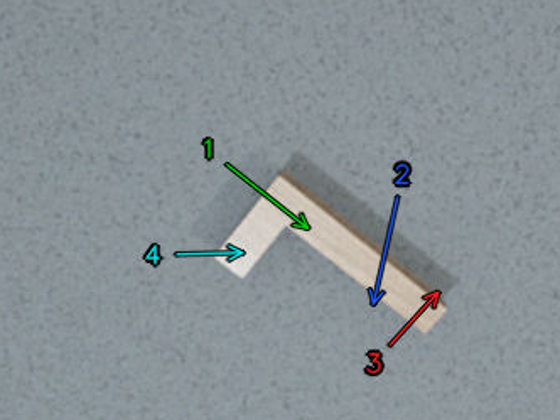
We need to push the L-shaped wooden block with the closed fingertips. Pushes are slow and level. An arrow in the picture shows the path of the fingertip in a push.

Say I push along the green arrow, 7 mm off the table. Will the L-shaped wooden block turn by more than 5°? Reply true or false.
false
